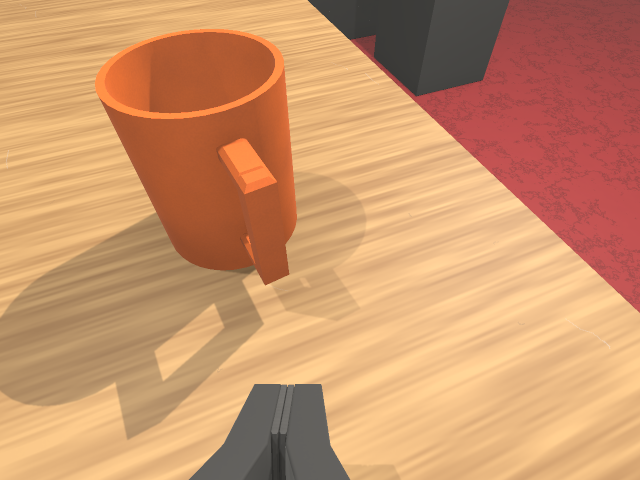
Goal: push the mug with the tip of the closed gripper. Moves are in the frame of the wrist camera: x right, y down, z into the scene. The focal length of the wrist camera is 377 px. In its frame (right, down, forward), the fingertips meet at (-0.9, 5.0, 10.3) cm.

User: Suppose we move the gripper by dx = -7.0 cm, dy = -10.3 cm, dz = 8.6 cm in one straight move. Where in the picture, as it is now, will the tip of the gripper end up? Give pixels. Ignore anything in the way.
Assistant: (163, 134)

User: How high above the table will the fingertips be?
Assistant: 5.0 cm

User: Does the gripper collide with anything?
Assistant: Yes.

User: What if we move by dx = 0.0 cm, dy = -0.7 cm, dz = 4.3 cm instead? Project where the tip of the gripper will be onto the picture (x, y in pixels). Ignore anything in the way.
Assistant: (297, 352)

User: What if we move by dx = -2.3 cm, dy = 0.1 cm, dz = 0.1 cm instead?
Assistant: (206, 428)

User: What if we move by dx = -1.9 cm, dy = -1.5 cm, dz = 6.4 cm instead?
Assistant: (258, 319)

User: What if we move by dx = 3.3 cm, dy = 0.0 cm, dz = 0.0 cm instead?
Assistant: (409, 424)

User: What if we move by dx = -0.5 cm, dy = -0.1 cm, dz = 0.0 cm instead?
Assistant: (269, 421)

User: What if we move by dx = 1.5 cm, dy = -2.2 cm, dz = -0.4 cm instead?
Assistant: (345, 348)
